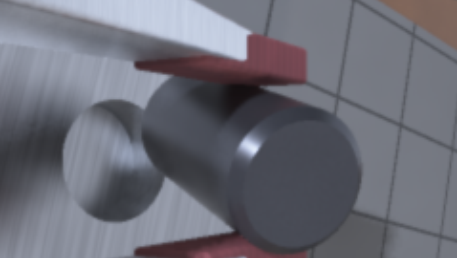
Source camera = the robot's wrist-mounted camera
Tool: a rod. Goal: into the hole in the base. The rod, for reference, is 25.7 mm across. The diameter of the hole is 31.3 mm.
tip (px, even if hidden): [193, 124]

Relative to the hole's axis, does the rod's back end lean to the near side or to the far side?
near side

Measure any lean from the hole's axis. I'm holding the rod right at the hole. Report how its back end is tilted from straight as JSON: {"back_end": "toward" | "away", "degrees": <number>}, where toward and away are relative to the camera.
{"back_end": "toward", "degrees": 16}
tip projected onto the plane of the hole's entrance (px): [123, 128]
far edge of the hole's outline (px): [166, 158]
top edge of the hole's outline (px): [115, 99]

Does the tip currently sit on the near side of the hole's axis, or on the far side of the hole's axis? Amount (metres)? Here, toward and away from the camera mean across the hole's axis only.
0.002 m to the far side

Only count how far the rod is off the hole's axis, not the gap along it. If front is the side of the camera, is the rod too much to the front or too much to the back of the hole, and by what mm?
Too much to the back, 2 mm.
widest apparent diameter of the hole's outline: 123 px
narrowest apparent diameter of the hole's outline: 103 px

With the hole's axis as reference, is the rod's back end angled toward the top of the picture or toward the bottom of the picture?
down

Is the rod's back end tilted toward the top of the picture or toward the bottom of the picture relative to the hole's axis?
down
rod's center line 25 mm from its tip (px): [238, 149]
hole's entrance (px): [116, 160]
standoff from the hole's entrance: 0.030 m
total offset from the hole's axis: 0.008 m
